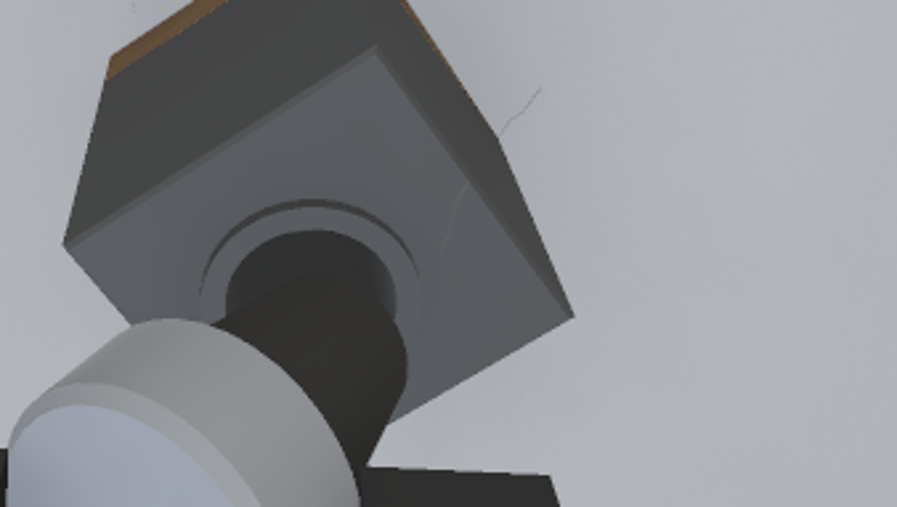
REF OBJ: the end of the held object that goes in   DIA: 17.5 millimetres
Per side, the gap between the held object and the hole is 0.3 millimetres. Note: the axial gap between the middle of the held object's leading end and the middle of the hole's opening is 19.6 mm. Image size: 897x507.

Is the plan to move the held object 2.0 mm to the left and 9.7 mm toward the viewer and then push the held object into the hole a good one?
No. That move goes the wrong way. Tilt the held object's back end 31 deg to the right and 8 deg away from the viewer, pivoting on its tip. Shift the held object 2.0 mm to the left and 9.7 mm away from the viewer. Then guide it straight in.

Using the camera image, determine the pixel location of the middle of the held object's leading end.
[336, 345]

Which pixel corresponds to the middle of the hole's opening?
[311, 305]

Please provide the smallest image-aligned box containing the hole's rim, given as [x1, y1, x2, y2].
[225, 229, 396, 377]

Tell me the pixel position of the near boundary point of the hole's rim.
[303, 230]

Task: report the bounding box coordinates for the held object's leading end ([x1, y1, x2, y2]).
[269, 272, 407, 418]

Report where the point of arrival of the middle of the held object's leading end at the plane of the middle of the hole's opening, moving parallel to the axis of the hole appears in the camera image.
[321, 222]

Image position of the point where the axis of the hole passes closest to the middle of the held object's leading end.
[323, 439]
